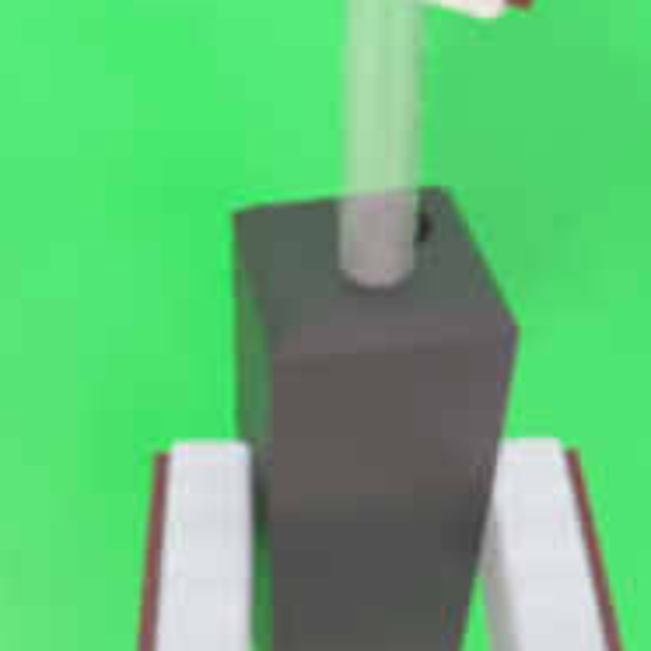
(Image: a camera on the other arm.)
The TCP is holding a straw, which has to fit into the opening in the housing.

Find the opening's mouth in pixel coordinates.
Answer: (395, 224)

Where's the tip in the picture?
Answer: (376, 262)

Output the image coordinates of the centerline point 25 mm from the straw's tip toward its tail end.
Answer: (384, 35)

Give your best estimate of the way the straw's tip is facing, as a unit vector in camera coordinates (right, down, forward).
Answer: [0.02, 0.79, 0.61]

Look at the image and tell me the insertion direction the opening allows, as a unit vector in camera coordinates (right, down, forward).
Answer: [0.00, 0.81, 0.59]

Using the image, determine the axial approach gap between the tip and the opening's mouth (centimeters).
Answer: 0.12 cm

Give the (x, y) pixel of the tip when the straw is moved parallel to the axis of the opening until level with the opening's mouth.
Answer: (375, 271)

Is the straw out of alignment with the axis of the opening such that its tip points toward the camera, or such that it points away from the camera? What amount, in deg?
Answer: Away, 2°

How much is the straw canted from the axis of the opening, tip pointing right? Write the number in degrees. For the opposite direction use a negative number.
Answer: +1

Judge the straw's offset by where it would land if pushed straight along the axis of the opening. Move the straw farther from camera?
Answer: Yes

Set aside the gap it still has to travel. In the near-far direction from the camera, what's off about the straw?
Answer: It's too near the camera.

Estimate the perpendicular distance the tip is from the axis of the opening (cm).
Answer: 0.80 cm
